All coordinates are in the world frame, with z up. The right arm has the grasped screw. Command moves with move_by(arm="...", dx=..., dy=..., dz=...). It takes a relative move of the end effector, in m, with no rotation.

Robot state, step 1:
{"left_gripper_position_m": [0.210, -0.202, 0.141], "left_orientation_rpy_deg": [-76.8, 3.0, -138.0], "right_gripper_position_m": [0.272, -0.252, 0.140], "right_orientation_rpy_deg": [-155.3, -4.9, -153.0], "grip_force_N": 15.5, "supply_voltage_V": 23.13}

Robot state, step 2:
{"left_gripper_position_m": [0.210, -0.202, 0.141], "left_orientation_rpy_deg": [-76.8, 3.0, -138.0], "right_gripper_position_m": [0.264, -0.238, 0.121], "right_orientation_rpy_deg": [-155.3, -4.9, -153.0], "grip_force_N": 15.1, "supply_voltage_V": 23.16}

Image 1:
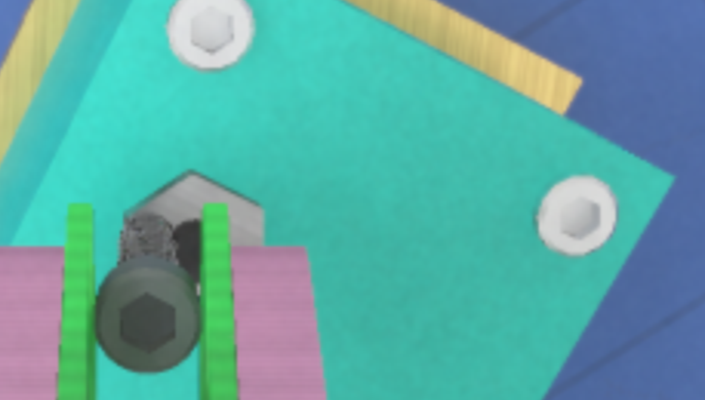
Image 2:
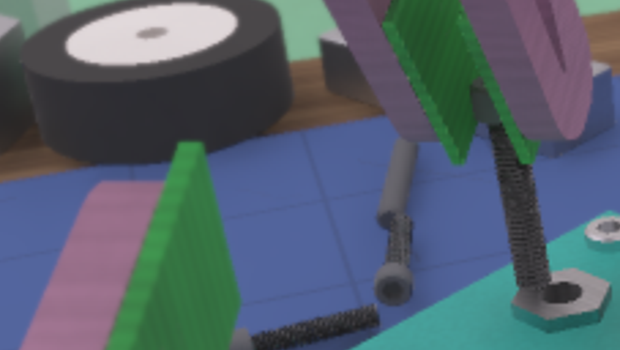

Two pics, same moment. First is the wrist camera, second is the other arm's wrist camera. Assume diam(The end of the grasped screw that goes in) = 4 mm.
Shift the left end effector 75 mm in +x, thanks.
move_by(arm="left", dx=0.075, dy=0.000, dz=0.000)
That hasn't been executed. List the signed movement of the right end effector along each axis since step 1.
[-0.008, 0.014, -0.019]
